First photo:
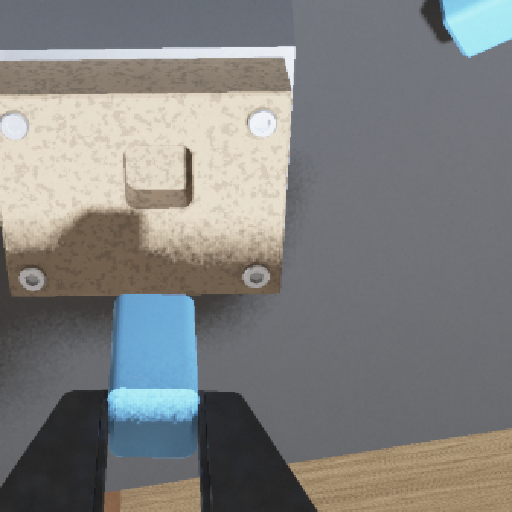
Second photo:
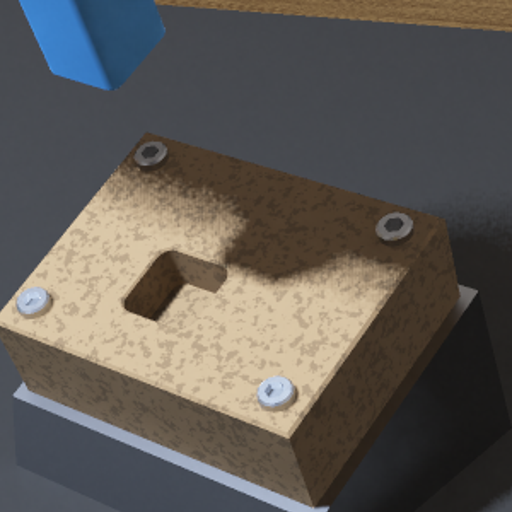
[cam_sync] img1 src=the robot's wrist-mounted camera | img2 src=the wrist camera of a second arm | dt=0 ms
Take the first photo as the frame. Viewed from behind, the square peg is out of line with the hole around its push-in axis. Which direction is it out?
Clockwise

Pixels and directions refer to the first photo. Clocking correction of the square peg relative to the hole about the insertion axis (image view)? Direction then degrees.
CCW 2.0 deg

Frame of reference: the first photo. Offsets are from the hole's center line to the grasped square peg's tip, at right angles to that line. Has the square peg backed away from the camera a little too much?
Yes

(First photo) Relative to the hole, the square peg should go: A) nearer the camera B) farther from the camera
A
